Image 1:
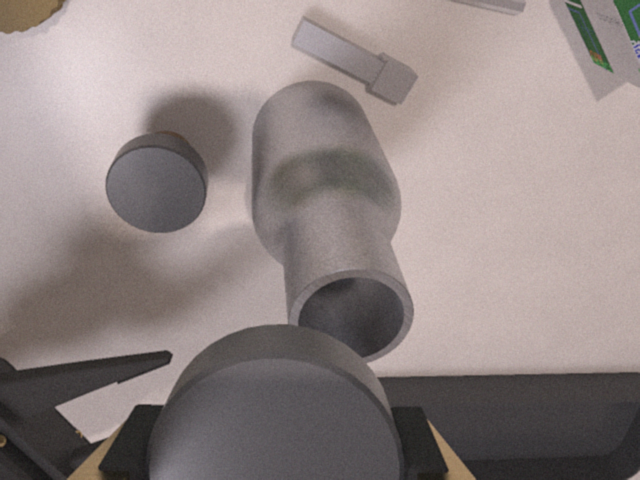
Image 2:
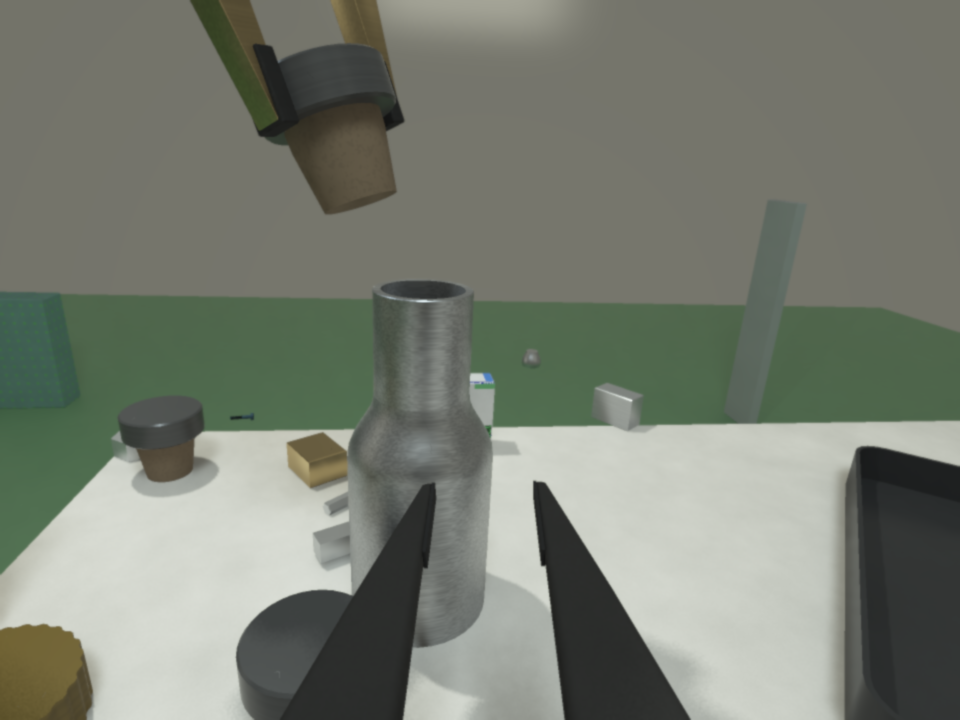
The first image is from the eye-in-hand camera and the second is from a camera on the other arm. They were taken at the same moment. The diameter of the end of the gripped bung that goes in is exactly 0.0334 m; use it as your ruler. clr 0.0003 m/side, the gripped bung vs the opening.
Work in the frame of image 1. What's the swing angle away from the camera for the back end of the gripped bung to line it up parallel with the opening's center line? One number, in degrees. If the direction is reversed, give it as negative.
22

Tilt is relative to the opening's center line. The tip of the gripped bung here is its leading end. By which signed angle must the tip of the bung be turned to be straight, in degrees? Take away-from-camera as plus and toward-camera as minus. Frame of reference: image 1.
-22°

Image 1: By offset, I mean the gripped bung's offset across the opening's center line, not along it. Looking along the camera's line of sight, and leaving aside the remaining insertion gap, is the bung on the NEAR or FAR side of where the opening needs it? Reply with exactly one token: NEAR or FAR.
NEAR
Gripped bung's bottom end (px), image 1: (282, 373)
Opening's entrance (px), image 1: (351, 320)
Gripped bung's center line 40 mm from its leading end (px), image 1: (275, 463)
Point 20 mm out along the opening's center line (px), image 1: (361, 365)
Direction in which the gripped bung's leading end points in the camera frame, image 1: [-0.01, -0.18, 0.98]
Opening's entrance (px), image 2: (423, 289)
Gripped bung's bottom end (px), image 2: (361, 202)
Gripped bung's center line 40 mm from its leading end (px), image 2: (320, 87)
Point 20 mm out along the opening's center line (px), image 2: (424, 238)
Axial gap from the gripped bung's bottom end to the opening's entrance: 33.2 mm
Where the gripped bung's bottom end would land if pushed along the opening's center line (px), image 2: (363, 294)
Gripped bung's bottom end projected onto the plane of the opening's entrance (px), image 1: (278, 294)
